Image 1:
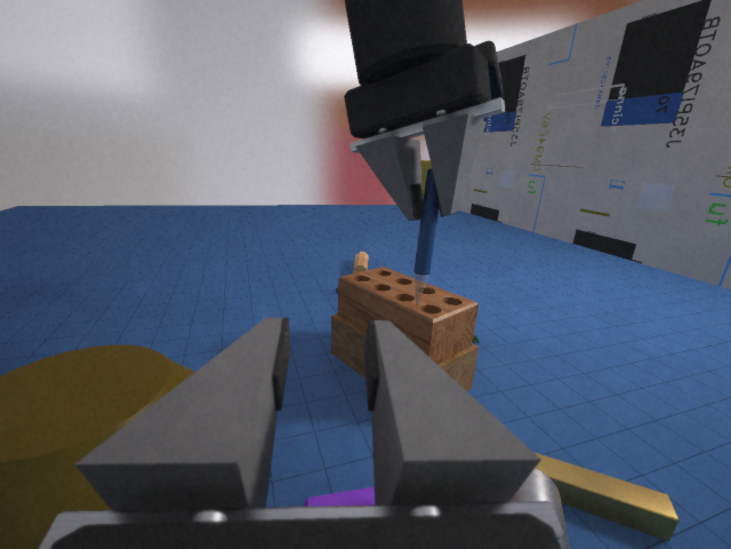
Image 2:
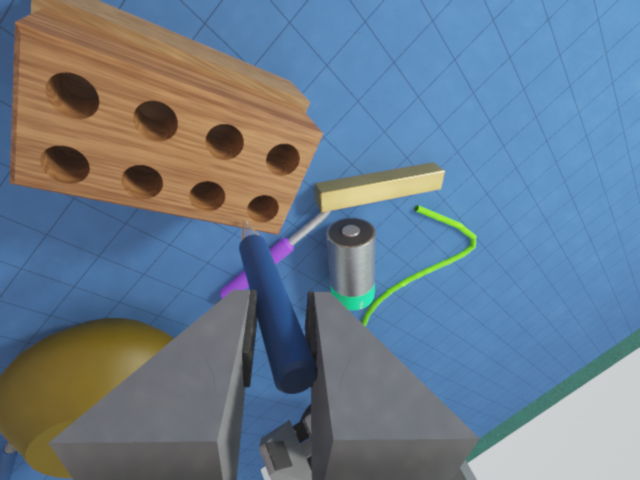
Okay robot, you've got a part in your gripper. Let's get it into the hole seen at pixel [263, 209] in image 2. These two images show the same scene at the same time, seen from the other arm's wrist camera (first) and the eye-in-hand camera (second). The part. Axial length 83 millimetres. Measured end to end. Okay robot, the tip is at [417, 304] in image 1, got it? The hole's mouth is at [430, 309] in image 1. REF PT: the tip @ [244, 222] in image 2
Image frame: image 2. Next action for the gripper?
Swing the part's tail end 8° farther from the camera, pivoting on its tip. Shift the part 8.7 mm right and 1.6 mm closer to the camera. Then push it straight in.
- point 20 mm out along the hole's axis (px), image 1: [434, 279]
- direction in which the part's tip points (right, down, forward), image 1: [-0.11, 0.97, 0.20]
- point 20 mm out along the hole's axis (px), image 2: [273, 237]
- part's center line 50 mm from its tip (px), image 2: [268, 293]
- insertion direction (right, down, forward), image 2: [-0.31, -0.59, 0.74]
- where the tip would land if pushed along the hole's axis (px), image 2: [243, 218]
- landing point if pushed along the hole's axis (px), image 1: [416, 308]
